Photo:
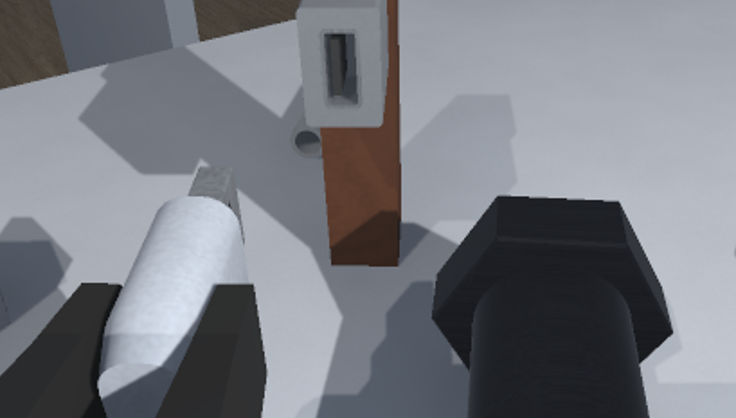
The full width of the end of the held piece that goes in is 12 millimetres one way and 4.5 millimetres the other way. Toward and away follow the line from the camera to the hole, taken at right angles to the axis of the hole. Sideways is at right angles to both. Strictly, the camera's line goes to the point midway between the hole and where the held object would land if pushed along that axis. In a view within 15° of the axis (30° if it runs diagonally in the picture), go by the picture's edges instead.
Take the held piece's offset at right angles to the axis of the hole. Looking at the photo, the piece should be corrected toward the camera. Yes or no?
Yes

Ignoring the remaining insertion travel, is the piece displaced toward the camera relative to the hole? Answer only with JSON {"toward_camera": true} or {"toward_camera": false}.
{"toward_camera": false}

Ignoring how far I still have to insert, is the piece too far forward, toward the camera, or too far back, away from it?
It's too far back.

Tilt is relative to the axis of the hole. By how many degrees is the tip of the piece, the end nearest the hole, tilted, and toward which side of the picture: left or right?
2° to the left

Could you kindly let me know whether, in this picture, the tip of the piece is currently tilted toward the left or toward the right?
The tip is tilted toward the left.

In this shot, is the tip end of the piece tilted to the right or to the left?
It's tilted to the left.

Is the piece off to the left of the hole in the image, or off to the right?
It's off to the left.

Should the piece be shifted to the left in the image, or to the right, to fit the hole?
It should be shifted to the right.
